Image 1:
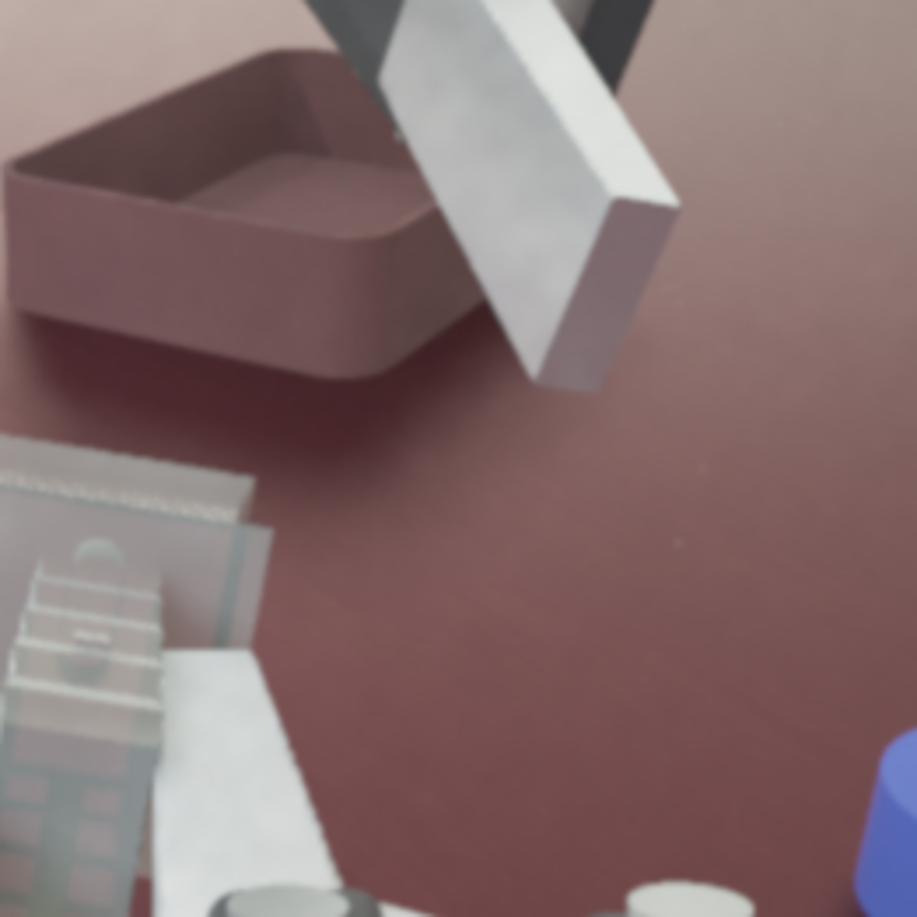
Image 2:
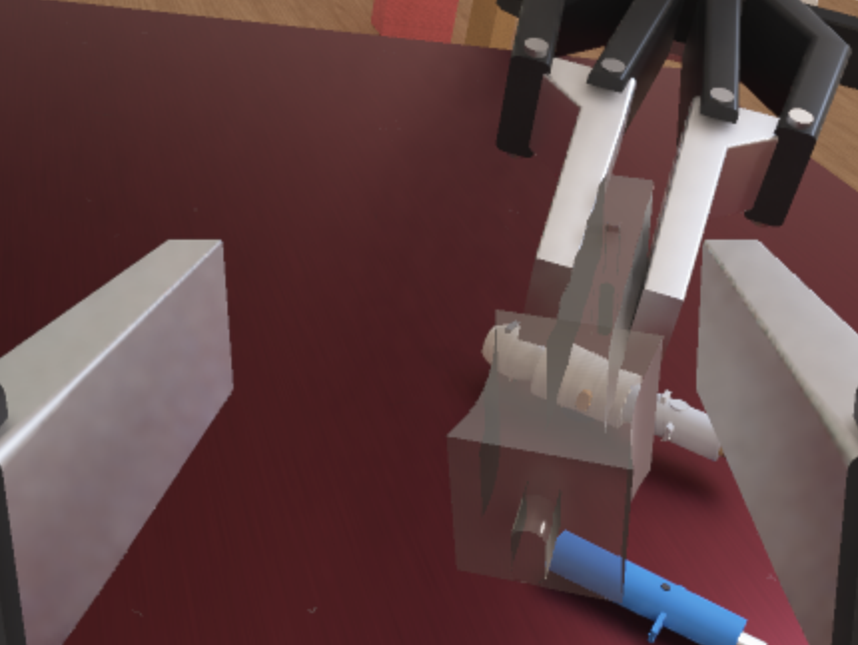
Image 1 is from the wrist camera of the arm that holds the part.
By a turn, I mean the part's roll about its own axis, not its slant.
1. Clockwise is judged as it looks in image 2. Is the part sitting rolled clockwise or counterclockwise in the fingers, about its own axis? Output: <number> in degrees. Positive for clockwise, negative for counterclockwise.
-9.8

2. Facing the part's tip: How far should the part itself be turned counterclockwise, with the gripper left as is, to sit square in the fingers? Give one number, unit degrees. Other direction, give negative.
-9.8

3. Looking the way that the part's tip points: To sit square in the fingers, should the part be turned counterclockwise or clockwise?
counterclockwise

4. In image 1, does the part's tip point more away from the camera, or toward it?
away

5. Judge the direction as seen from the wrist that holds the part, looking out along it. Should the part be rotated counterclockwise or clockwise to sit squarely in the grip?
counterclockwise
